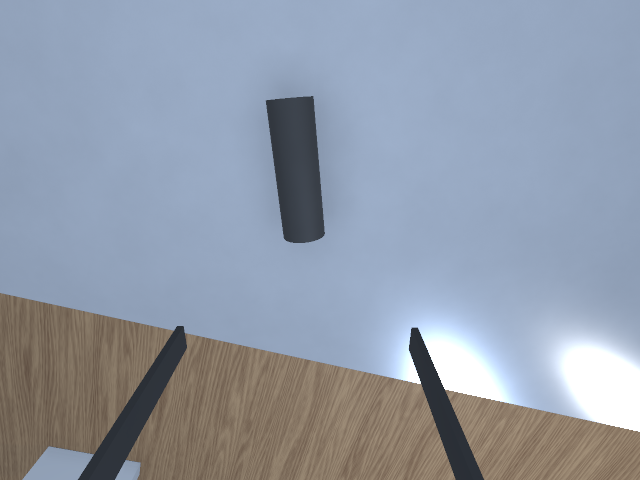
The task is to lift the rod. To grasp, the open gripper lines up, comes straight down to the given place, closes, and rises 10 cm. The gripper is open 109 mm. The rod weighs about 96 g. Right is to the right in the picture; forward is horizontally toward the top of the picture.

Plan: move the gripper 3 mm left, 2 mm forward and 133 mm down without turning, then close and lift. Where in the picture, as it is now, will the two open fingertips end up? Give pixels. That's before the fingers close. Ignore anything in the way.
(240, 235) and (368, 236)

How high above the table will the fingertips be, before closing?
21 mm

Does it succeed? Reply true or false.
true

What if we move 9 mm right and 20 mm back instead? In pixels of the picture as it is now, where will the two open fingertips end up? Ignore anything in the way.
(209, 368) and (423, 369)

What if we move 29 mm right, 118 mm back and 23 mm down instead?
(266, 458) and (427, 459)

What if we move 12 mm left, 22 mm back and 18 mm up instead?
(151, 400) and (388, 402)

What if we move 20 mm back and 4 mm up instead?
(188, 374) and (407, 376)

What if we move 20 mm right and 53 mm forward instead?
(214, 234) and (469, 236)

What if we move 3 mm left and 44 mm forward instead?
(165, 253) and (413, 255)

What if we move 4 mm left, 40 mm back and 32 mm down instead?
(207, 357) and (383, 358)

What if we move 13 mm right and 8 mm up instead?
(206, 347) and (440, 349)
